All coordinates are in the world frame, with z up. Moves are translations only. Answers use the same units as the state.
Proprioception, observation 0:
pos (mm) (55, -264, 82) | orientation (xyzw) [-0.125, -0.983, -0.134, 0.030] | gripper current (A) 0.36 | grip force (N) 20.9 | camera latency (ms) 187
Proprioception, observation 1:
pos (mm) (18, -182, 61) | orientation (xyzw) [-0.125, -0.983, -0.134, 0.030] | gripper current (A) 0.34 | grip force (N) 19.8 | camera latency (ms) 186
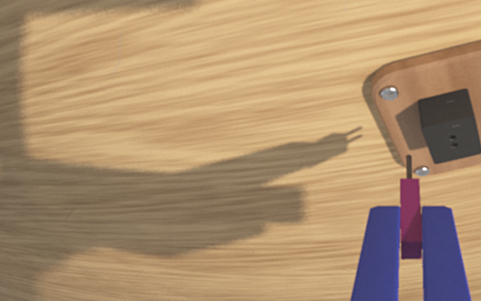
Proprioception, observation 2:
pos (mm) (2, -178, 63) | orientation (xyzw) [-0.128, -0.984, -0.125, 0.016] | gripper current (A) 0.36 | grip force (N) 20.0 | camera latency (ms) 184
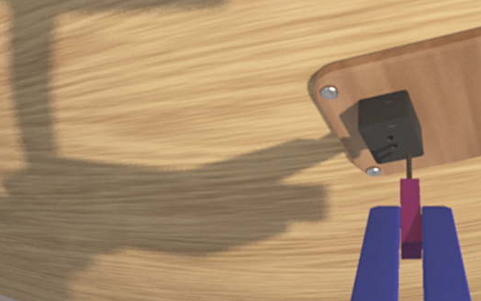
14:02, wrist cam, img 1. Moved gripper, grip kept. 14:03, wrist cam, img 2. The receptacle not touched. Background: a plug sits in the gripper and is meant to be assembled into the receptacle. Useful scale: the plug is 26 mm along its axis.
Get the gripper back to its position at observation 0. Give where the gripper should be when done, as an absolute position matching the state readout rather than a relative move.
(55, -264, 82)
